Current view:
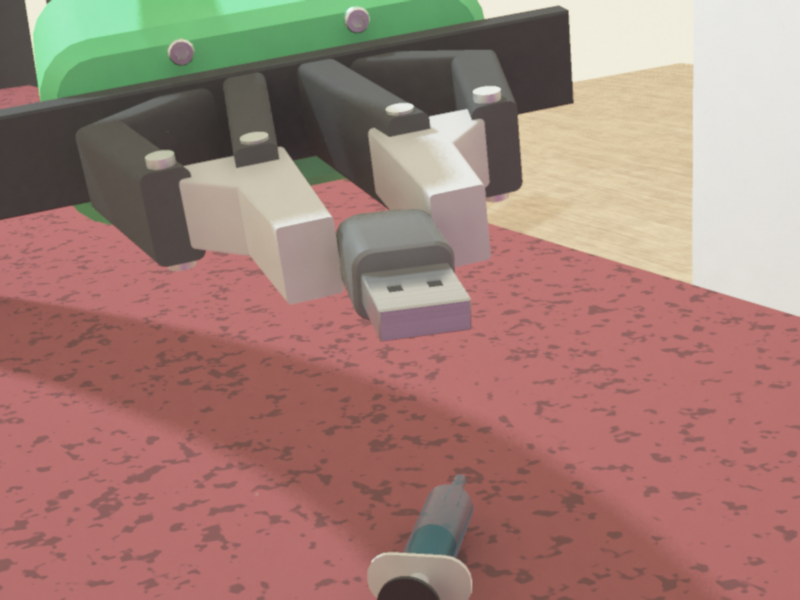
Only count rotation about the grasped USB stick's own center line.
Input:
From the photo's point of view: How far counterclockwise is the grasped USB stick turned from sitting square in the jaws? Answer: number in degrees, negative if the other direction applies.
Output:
-4
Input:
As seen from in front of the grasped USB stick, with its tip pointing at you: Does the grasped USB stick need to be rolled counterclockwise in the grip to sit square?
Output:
yes
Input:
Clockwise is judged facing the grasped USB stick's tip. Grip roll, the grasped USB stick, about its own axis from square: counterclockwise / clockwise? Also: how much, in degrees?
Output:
clockwise, 4 degrees
